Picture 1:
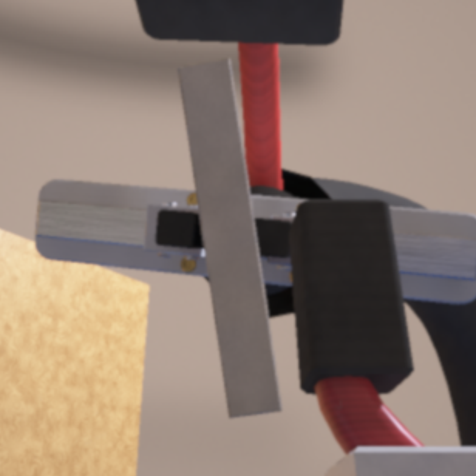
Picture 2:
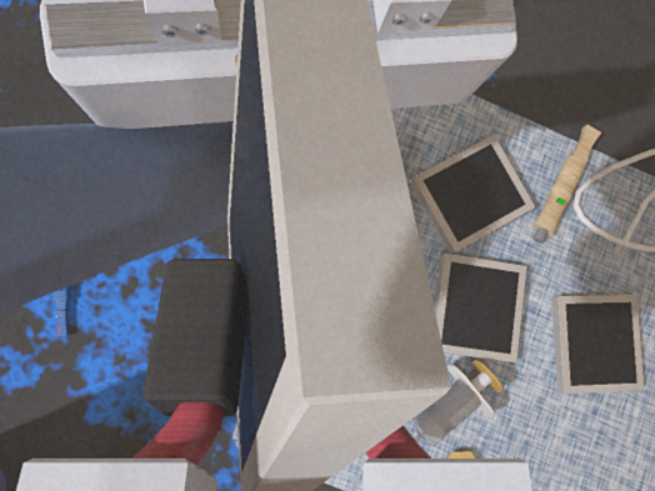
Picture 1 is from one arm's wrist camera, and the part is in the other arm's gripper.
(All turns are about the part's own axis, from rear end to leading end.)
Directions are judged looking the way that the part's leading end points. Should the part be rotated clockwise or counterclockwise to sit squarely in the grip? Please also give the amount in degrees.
counterclockwise, 14 degrees
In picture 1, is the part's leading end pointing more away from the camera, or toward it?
toward
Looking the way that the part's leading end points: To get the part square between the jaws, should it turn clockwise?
no
